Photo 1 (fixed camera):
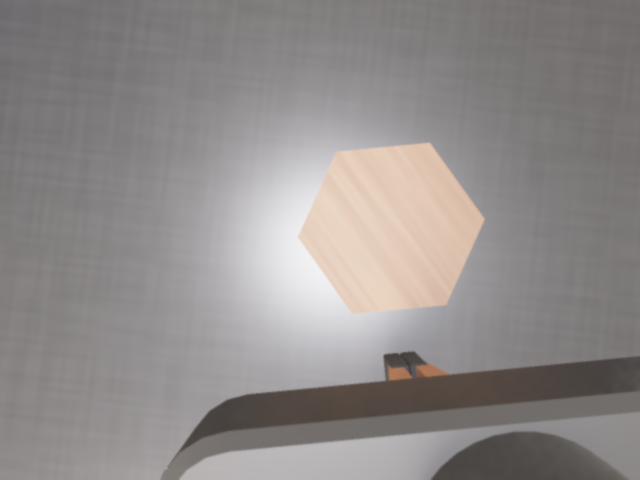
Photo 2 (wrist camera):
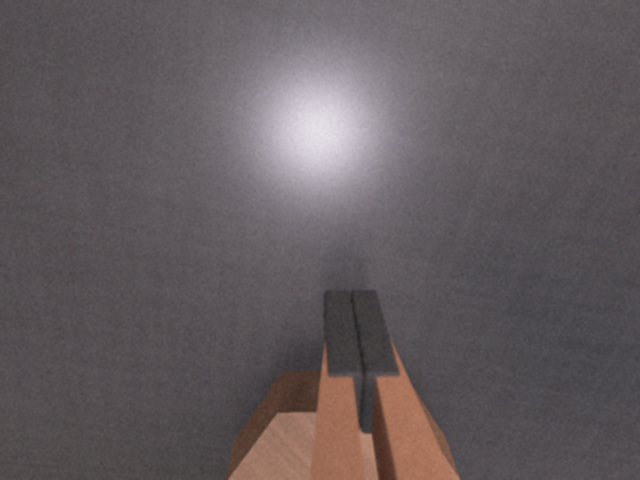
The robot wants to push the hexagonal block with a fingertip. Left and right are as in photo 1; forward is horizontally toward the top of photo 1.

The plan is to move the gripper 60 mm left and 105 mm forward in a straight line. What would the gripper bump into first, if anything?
The hexagonal block
